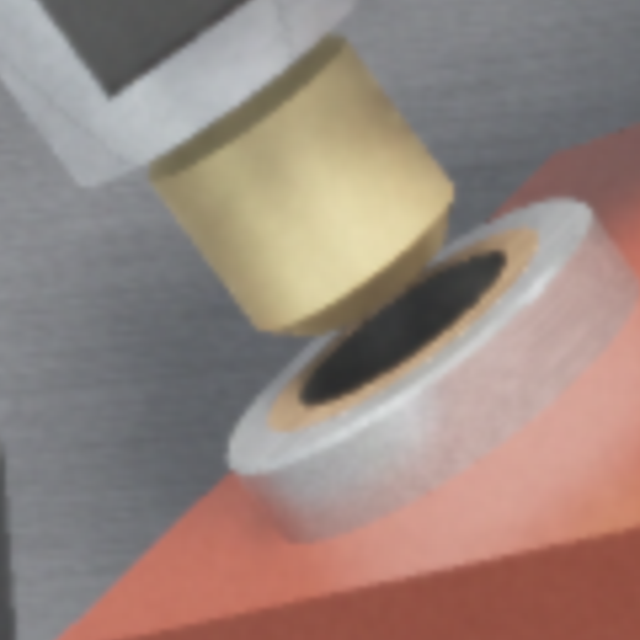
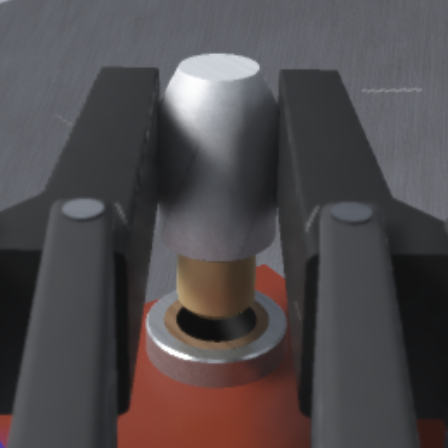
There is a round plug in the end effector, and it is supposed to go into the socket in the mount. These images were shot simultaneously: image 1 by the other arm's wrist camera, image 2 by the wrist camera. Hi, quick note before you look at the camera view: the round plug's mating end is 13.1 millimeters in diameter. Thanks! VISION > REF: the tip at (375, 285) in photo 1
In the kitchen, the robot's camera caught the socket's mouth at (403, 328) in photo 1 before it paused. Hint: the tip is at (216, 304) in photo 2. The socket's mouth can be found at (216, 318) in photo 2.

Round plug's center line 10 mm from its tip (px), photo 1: (268, 137)
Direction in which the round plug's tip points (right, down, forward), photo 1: [0.57, 0.80, 0.19]
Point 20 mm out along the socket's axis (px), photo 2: (217, 214)
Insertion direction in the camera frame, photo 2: [-0.01, 0.94, 0.35]
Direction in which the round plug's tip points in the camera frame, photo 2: [-0.01, 0.94, 0.35]
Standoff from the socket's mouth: 0.29 cm
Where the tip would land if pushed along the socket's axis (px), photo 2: (216, 319)
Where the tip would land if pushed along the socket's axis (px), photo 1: (405, 327)

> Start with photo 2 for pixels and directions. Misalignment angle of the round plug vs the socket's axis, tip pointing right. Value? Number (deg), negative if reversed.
0
